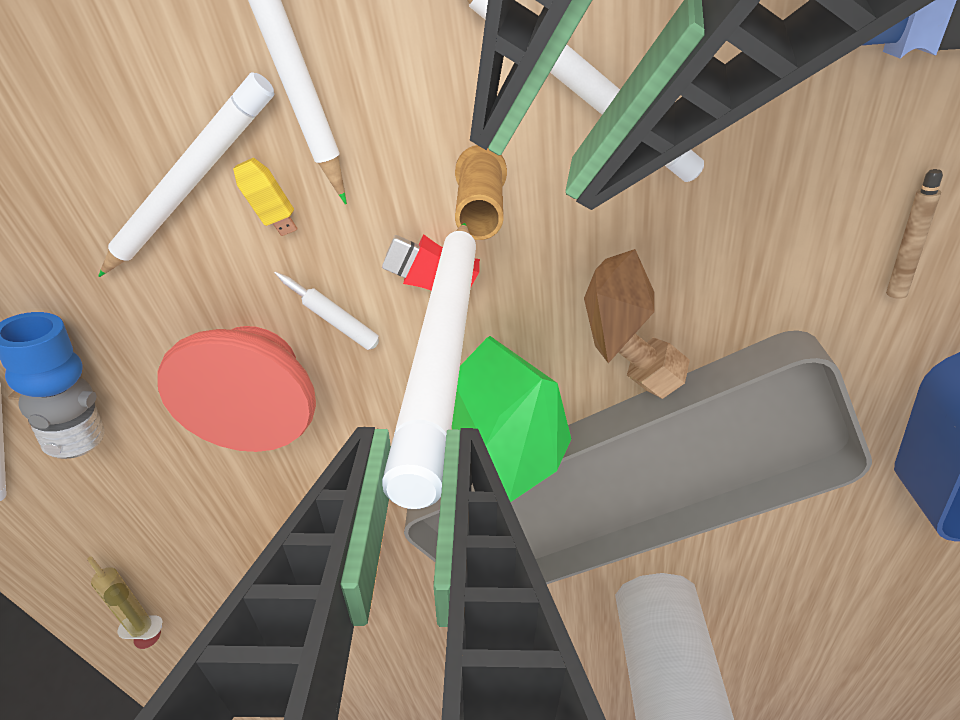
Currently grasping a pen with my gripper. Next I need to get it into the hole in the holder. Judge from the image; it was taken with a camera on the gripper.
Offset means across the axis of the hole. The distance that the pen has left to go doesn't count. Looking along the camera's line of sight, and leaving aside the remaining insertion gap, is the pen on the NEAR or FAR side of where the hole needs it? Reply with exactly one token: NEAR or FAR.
FAR
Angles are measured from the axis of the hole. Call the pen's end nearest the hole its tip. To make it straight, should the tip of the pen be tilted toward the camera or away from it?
The tip should be tilted 5° toward the camera.
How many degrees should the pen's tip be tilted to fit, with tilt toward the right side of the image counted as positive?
-2°
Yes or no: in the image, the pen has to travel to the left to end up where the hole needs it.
No
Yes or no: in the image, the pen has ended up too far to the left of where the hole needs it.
Yes
